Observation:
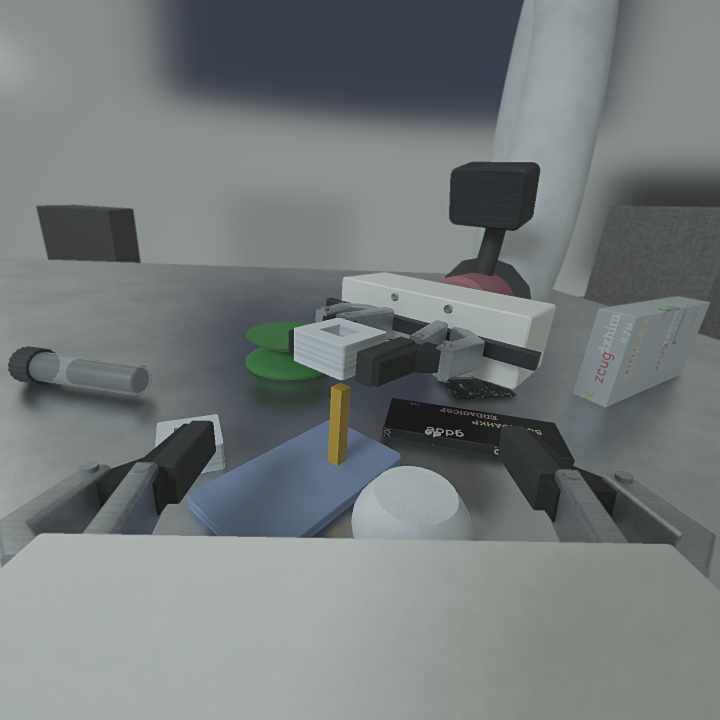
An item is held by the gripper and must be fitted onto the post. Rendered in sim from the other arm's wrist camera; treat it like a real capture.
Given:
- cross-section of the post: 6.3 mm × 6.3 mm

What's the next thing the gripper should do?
It's lined up and straight, so push it straight on.
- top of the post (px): (341, 387)
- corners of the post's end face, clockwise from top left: (331, 386), (340, 382), (350, 387), (341, 391)
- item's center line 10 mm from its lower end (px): (340, 340)
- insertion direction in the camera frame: [-0.07, 0.93, 0.37]
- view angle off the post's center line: 64°
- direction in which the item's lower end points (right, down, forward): [-0.07, 0.93, 0.36]
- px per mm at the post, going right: 2.2
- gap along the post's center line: 12.3 mm
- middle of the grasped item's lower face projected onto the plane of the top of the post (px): (337, 386)
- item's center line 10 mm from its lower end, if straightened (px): (340, 340)
